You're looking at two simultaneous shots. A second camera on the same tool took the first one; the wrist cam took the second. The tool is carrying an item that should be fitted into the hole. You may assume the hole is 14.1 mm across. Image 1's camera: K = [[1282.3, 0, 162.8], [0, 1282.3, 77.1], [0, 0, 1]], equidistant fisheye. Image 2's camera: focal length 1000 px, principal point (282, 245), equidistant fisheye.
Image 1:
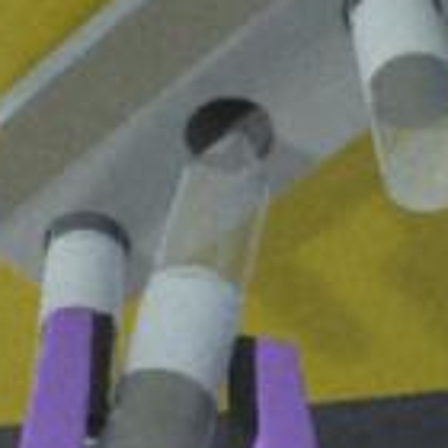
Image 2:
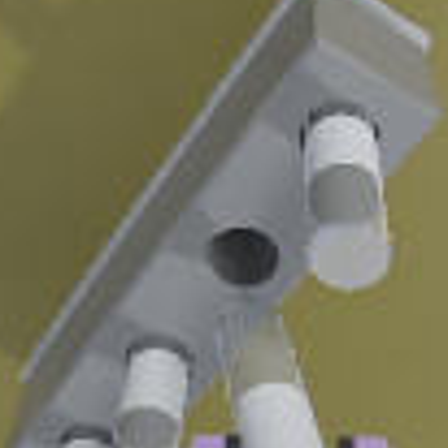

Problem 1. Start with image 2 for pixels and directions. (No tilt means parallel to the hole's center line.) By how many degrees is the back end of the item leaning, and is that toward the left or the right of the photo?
10°, toward the right.
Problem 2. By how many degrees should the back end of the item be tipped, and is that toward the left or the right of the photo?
10°, toward the left.
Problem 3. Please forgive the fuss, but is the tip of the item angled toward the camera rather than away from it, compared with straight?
No
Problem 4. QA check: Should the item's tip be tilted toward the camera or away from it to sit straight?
The tip should be tilted 4° toward the camera.
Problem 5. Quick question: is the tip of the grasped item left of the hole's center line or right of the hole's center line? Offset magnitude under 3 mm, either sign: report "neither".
neither
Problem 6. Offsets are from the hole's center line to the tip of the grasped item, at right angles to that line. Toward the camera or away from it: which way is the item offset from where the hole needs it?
Away
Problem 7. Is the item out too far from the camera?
Yes
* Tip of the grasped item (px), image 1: (238, 140)
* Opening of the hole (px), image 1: (230, 135)
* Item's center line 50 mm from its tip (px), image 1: (170, 384)
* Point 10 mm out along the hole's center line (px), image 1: (232, 174)
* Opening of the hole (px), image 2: (242, 258)
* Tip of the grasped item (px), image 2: (241, 298)
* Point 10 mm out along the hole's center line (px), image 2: (239, 287)
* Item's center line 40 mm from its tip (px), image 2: (276, 429)
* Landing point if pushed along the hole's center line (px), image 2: (242, 277)
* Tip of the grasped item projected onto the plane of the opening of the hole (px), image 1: (236, 112)
